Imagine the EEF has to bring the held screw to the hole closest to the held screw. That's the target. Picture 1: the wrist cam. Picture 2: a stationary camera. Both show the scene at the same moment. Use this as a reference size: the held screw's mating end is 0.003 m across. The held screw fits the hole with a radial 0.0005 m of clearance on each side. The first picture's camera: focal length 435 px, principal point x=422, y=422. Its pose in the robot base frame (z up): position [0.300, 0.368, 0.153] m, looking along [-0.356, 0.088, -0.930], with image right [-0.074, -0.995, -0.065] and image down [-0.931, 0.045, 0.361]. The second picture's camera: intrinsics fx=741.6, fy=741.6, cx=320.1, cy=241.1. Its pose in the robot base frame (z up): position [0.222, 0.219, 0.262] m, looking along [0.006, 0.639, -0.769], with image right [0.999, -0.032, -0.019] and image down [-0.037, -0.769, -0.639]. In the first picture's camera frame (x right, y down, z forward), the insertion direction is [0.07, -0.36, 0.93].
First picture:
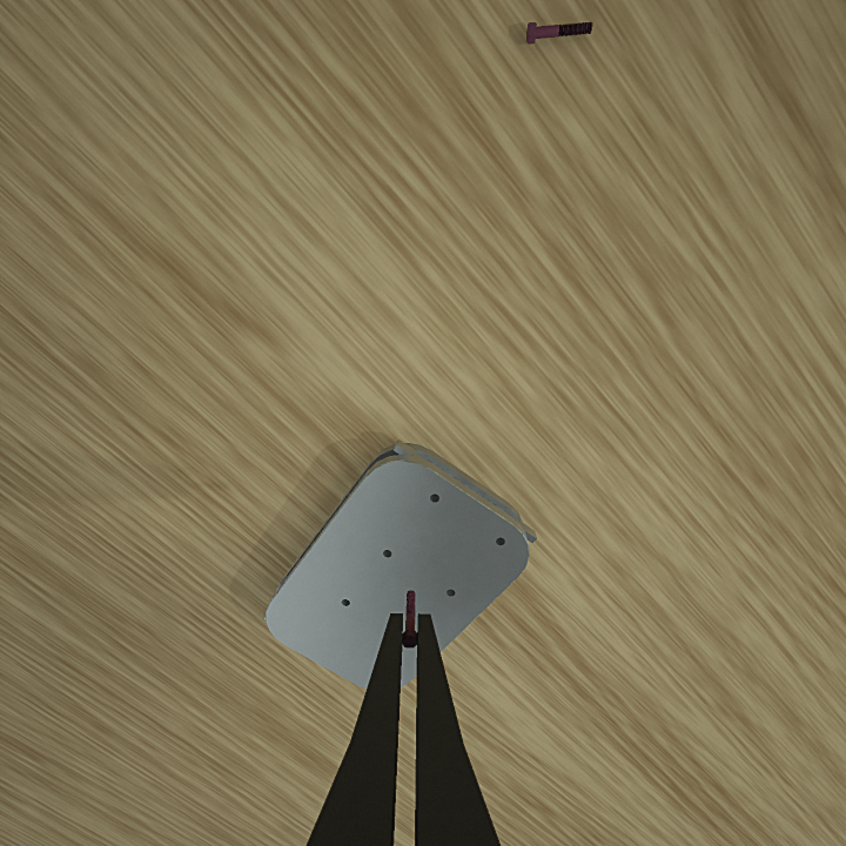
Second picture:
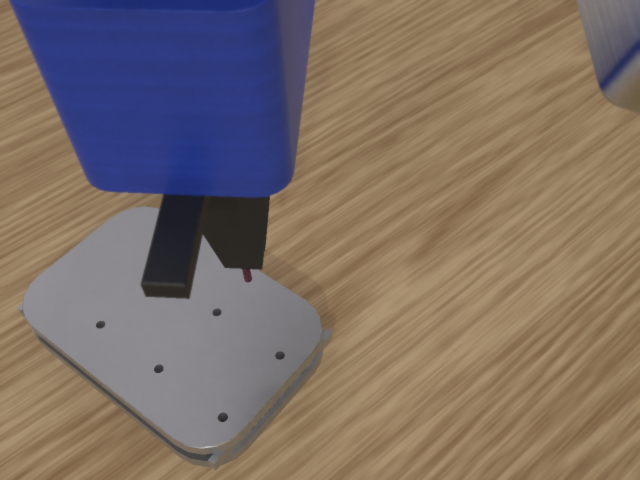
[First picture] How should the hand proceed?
Swing the held screw's back end 4° left, pivoting on its tip. Move the held screw 5 mm right and 10 mm towards the camera. Then push it straight in.
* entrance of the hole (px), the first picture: x=434, y=498
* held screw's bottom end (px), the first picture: x=411, y=593
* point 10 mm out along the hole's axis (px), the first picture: x=433, y=511
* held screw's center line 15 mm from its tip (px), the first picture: x=410, y=630
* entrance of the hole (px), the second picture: x=280, y=355
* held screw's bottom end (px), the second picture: x=248, y=279
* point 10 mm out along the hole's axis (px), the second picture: x=278, y=342
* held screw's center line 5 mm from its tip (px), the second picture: x=246, y=272
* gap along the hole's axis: 45 mm
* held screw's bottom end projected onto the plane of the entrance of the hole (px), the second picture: x=258, y=342
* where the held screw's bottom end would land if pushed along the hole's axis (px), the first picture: x=420, y=517

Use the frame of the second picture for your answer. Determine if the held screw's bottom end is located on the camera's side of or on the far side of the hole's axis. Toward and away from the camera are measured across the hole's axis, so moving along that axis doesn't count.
far side

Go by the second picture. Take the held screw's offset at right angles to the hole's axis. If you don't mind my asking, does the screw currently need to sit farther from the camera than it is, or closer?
closer
